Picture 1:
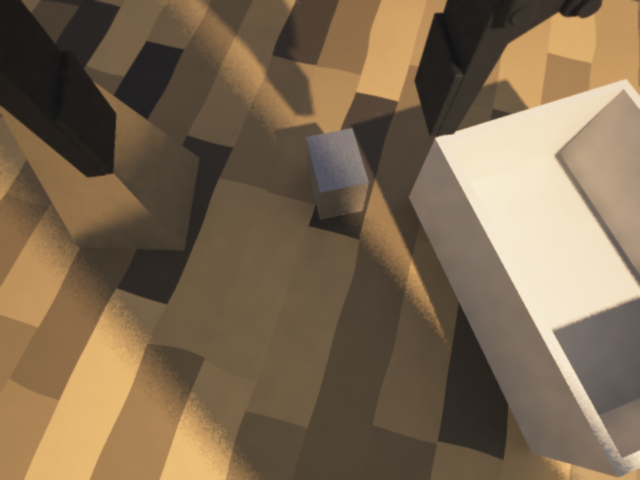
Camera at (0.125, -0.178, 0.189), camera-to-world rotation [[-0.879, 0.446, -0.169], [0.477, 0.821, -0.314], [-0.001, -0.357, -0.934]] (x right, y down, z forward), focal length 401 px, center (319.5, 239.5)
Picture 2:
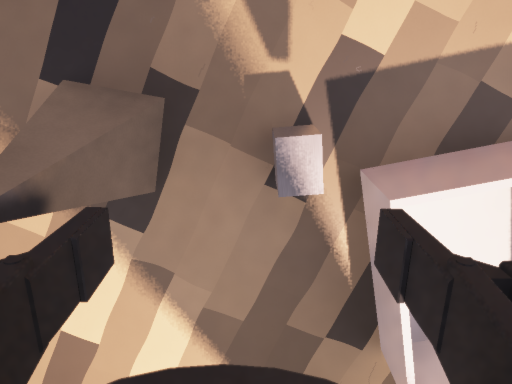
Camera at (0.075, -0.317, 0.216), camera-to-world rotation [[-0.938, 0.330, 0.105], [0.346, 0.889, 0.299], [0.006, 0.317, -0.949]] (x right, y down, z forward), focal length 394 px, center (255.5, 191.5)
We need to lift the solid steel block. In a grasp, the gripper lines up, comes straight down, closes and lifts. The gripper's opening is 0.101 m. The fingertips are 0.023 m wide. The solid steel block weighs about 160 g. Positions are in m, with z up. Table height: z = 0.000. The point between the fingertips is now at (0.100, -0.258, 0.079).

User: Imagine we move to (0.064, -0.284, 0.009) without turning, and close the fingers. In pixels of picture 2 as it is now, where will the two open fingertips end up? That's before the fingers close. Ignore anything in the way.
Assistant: (196, 113) and (390, 115)

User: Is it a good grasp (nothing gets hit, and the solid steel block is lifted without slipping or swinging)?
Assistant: Yes
